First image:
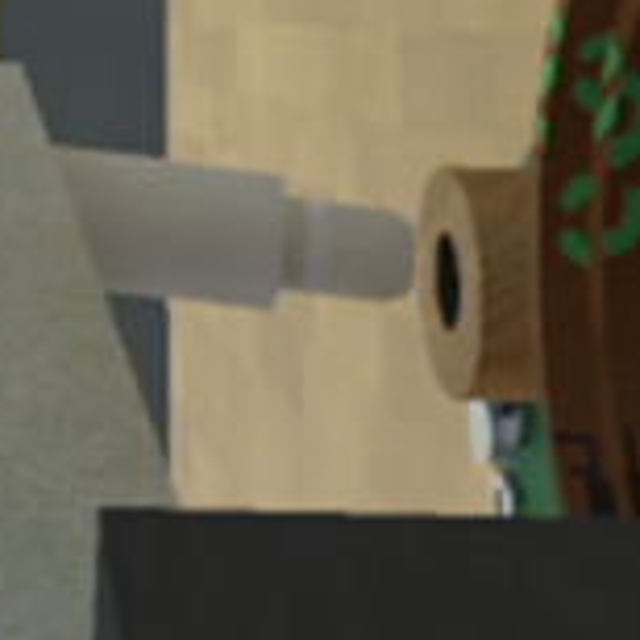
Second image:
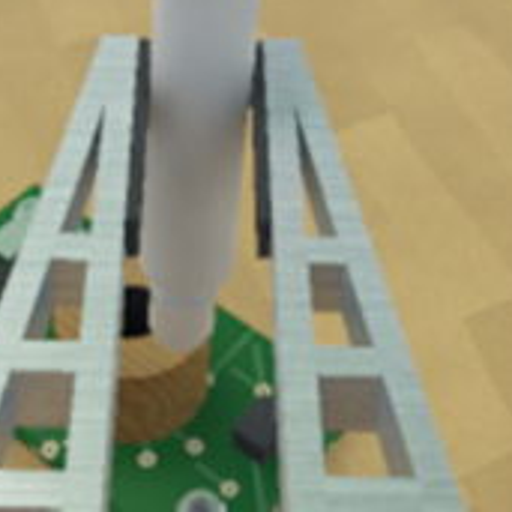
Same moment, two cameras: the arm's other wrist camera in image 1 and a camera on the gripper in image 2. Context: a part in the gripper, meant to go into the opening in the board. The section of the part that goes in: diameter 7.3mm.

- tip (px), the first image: [409, 258]
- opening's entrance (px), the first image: [447, 281]
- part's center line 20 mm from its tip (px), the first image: [156, 227]
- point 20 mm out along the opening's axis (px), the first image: [209, 275]
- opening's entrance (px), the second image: [131, 311]
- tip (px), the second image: [180, 333]
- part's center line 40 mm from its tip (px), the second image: [204, 32]
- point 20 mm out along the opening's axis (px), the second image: [129, 188]
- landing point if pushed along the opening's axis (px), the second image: [180, 366]
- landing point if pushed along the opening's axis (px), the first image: [480, 260]

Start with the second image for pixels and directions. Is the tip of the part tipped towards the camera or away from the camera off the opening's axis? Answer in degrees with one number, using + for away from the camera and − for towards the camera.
-6

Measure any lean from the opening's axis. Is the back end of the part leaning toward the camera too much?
No

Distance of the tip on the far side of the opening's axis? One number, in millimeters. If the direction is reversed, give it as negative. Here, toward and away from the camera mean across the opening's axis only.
-8

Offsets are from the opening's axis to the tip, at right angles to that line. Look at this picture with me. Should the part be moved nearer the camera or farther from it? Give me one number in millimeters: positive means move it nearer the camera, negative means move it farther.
-8 mm

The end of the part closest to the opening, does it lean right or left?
It leans left.

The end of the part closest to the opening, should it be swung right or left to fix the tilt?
It should be swung right.

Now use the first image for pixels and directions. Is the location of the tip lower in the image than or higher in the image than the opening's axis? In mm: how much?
higher, 2 mm

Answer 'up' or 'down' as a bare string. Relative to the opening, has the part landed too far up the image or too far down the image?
up

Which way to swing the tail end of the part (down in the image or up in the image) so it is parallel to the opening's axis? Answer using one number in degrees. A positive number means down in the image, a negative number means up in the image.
+6
